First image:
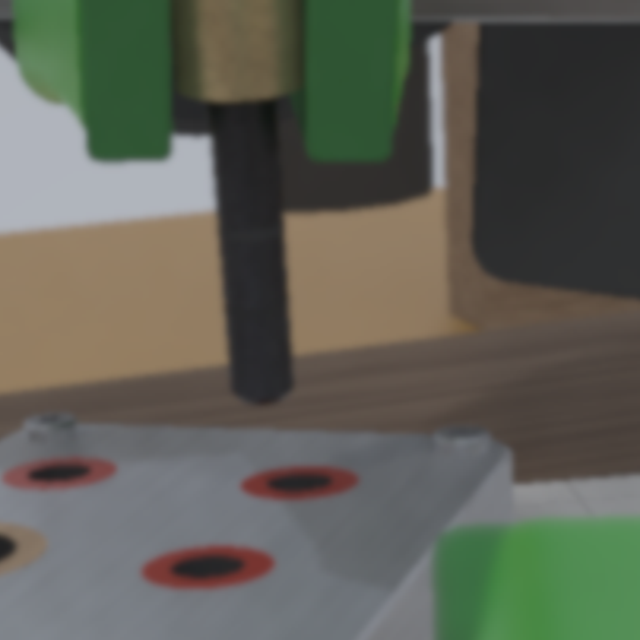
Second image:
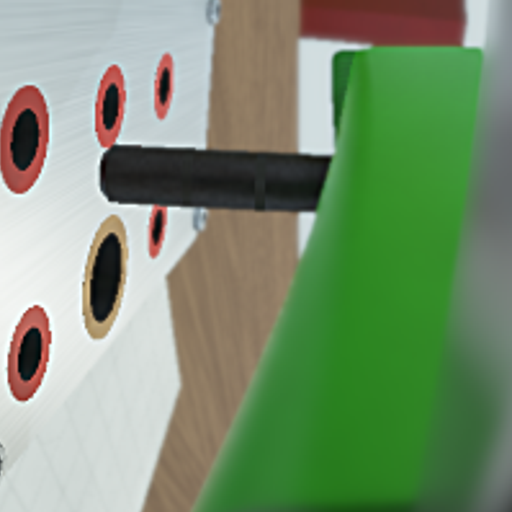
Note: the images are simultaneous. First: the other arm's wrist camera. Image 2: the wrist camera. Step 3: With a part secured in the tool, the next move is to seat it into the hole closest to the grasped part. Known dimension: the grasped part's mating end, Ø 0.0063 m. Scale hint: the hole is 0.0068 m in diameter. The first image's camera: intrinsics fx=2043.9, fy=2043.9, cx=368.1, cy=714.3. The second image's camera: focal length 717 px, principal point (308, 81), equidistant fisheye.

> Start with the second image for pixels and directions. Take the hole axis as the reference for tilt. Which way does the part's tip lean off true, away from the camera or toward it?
Toward
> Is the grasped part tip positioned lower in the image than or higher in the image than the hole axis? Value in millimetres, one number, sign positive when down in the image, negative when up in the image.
2.3
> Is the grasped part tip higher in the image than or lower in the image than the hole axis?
Lower
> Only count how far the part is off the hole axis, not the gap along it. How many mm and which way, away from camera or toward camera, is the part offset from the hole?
2.0 mm away from the camera.
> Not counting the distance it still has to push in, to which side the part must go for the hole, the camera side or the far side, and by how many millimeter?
To the camera side, 2.0 mm.
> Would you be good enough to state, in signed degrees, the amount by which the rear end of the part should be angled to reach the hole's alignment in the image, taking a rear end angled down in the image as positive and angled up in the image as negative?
+4°
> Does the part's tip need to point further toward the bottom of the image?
No
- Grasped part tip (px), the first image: (263, 396)
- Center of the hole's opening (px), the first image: (299, 482)
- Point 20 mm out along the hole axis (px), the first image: (287, 281)
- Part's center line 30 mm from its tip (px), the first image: (240, 84)
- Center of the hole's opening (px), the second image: (25, 139)
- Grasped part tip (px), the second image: (104, 173)
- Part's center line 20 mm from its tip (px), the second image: (289, 182)
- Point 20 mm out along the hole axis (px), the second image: (200, 163)
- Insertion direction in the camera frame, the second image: [-0.99, -0.10, 0.09]
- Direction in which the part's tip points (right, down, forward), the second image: [-1.00, -0.04, -0.03]
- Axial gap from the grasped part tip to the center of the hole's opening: 9.0 mm
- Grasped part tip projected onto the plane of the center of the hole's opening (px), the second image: (30, 162)
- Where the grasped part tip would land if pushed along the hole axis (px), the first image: (269, 485)
